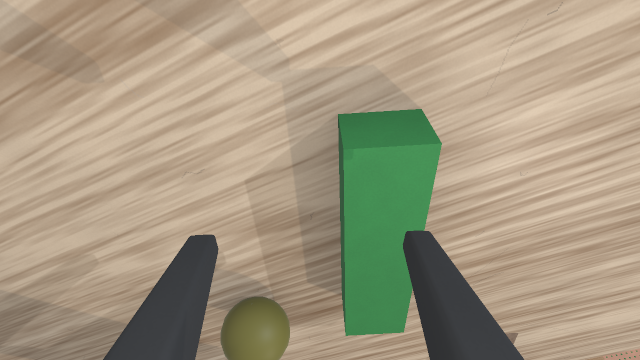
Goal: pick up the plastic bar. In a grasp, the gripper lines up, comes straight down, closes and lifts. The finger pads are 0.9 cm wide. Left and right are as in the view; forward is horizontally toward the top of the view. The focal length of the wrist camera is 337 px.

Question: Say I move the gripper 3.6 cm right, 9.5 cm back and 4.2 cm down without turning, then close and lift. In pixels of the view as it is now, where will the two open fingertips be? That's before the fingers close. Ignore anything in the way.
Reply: (323, 295) and (423, 292)

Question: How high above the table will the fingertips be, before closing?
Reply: 1.0 cm

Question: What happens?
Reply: It's held firmly, and lifts cleanly.

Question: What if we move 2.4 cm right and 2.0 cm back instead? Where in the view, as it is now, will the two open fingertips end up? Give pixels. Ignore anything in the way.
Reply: (294, 279) and (460, 275)

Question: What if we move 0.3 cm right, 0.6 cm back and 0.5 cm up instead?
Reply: (226, 267) and (415, 262)

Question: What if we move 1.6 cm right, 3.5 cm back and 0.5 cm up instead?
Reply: (274, 314) and (434, 310)
